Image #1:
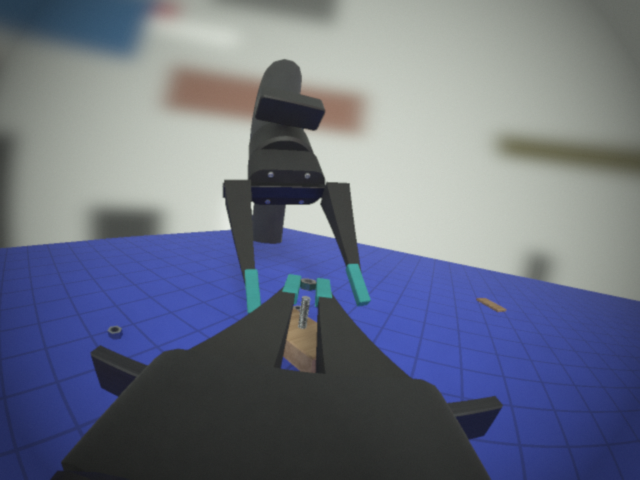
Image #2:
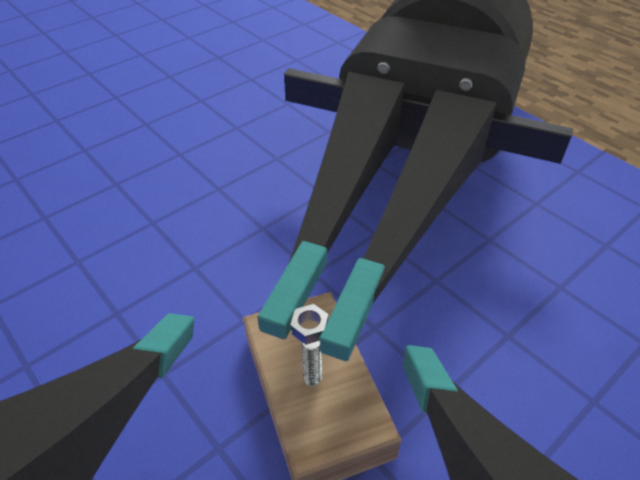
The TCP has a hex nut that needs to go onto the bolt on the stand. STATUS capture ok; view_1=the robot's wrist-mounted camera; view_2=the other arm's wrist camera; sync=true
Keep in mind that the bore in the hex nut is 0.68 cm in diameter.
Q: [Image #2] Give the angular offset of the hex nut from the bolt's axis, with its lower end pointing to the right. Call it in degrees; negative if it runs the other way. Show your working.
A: Lower end at [310, 329]
10 mm back along its center line: [308, 309]
If it were straight, that would be at [309, 309]
The difference has a component of 0.8 px to the left
At about 3.6 px/mm, that's 0.8 / 3.6 = 0.2 mm
Its top leans asin(0.2 / 10) = 1° that way, so its lower end points to the right
=> 1
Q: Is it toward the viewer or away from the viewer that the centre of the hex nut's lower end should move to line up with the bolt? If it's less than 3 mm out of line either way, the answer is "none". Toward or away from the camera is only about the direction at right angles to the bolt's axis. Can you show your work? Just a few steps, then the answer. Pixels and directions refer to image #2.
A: Image #2: lower end at [310, 329], bolt at [311, 340]
Image #1: lower end at [307, 288], bolt at [306, 297]
Let g be the gap along the axis, d the offset away from image #2's camera, and s the offset to the right in image #2
s ≈ -0.3 mm
In image #2 it looks 3.1 mm out along the axis: 0.55 g + 0.84 d = 3.1
In image #1 it looks 6.2 mm out along the axis: 0.93 g - 0.34 d - 0.15 s = 6.2
Solving: g = 6.4 mm, d = -0.5 mm
=> none
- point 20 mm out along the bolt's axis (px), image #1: [310, 268]
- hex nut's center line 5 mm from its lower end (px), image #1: [308, 281]
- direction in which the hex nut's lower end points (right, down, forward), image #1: [-0.16, 0.98, 0.13]
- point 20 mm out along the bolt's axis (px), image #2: [310, 300]
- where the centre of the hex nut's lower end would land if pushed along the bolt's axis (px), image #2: [310, 342]
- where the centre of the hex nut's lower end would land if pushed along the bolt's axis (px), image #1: [306, 297]
